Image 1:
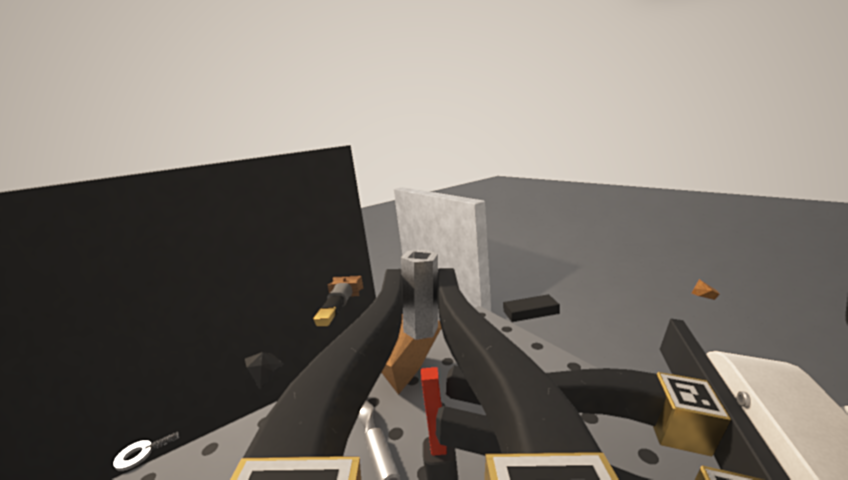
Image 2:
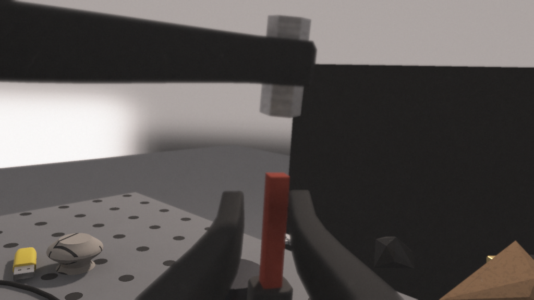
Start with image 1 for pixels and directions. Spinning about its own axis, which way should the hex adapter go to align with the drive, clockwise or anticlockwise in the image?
It should go anticlockwise.
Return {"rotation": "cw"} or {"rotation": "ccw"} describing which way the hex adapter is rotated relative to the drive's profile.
{"rotation": "cw"}
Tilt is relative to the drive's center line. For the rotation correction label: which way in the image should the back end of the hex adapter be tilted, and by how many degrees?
Left, 6°
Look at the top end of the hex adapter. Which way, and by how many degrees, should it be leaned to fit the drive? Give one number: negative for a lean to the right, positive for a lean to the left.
+6°
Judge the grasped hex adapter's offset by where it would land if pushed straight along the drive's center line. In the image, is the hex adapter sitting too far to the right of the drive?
No
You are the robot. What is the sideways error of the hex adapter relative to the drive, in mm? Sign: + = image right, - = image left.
-1.2 mm
